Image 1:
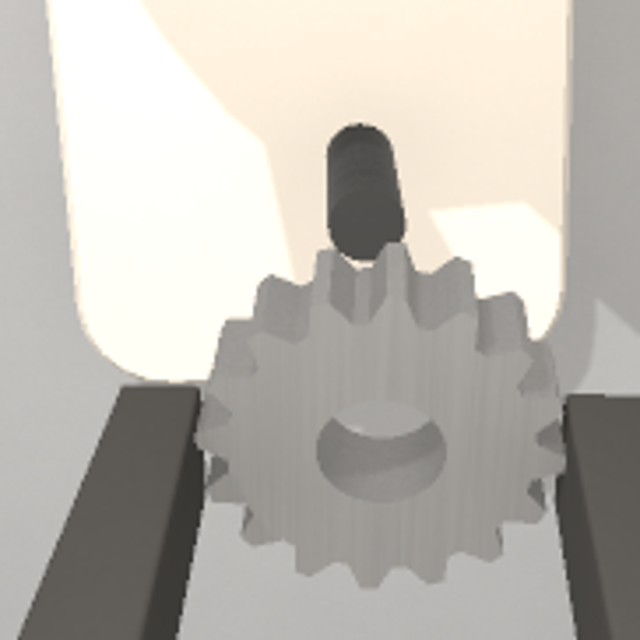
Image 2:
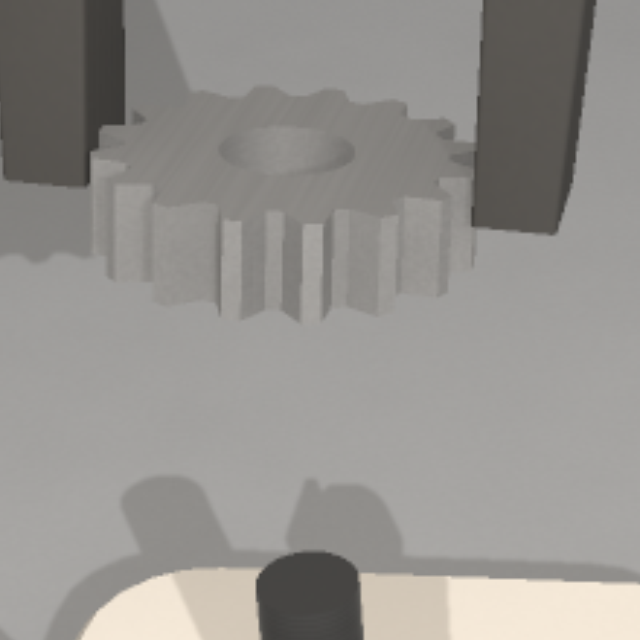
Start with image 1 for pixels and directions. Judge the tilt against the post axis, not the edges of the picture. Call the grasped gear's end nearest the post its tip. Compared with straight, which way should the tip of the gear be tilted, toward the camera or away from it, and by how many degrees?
Away from the camera, 8°

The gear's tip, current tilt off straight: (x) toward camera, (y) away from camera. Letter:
x

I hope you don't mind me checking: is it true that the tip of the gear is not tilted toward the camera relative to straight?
No

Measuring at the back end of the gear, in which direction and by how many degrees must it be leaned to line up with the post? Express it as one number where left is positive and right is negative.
-4°

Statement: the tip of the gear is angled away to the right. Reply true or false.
true

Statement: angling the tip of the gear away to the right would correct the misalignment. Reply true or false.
false

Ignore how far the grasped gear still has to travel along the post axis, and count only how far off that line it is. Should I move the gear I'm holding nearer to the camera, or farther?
I should move it nearer.

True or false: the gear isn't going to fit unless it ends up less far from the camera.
True
